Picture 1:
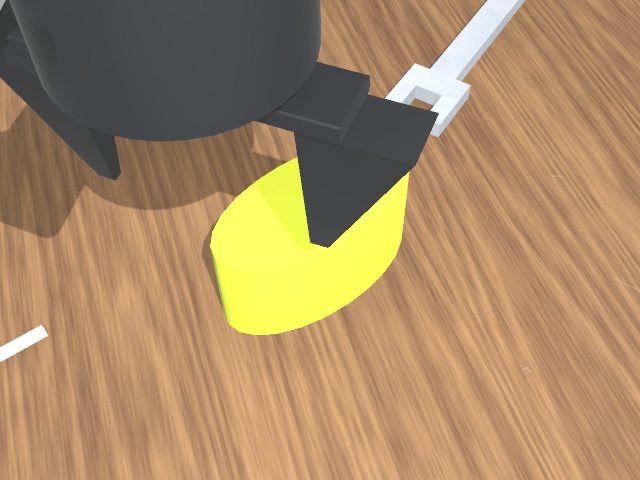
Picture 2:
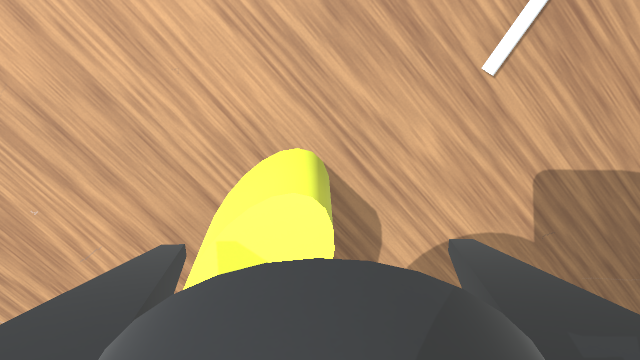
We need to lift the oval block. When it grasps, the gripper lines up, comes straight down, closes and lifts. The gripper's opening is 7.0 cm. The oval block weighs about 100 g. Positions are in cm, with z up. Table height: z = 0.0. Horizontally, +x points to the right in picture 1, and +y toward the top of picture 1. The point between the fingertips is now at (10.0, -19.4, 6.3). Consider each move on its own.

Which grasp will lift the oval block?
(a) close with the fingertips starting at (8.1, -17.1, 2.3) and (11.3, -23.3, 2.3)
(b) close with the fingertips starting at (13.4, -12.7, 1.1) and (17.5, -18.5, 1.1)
(b)
